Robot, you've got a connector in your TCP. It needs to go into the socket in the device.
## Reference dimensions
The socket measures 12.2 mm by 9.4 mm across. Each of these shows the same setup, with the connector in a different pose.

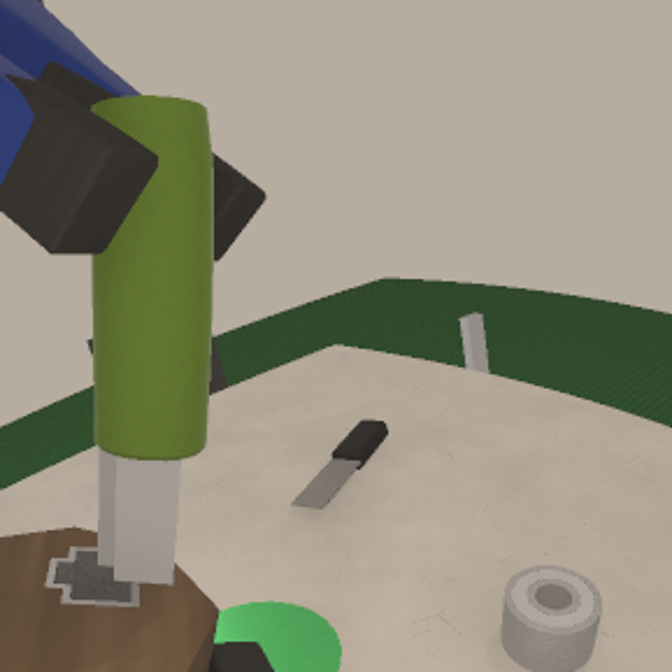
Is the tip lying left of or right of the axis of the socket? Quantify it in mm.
Right, 5 mm
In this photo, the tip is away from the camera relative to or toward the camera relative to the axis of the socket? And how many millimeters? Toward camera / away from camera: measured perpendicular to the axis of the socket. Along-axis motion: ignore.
Toward, 1 mm
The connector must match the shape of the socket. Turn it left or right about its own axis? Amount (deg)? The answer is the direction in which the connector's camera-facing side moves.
Right, 5°
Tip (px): (145, 560)

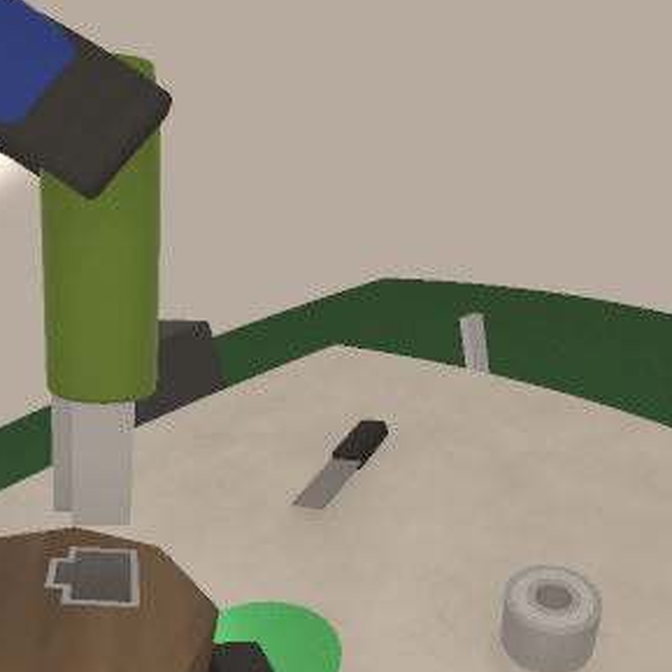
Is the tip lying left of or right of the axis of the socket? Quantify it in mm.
Left, 1 mm
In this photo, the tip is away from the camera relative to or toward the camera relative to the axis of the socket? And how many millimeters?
Away, 4 mm
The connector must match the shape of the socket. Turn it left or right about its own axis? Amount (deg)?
Left, 4°
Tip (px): (99, 502)

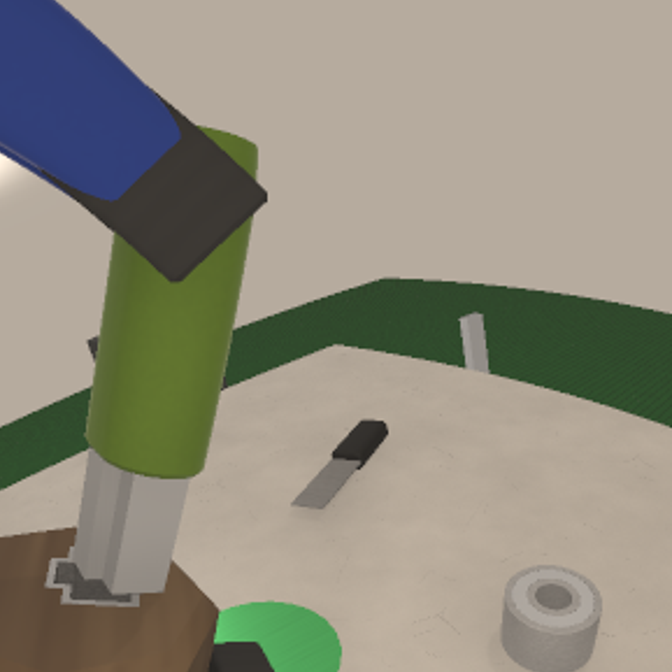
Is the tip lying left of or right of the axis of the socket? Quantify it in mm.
Right, 2 mm
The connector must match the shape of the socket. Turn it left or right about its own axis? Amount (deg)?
Left, 20°
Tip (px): (120, 569)

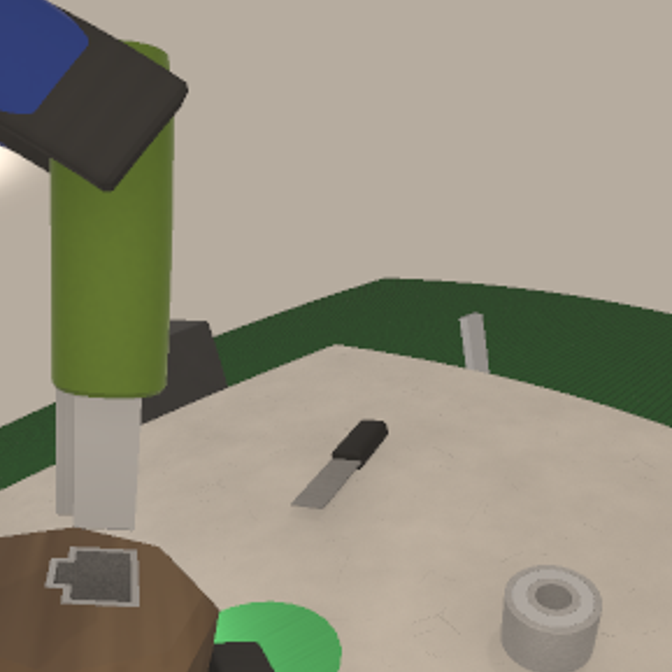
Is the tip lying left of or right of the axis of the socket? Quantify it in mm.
0 mm
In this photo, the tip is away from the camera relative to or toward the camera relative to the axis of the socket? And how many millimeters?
0 mm
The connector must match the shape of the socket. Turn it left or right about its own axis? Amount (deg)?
0°
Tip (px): (104, 508)

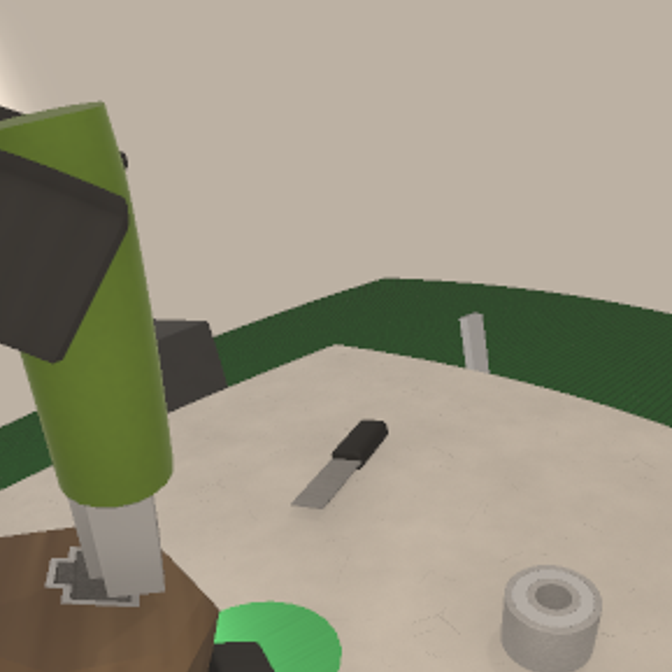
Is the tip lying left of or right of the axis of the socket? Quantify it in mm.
Right, 4 mm
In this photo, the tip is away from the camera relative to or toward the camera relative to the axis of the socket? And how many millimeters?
0 mm
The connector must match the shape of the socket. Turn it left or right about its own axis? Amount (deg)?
Left, 1°
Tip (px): (134, 560)
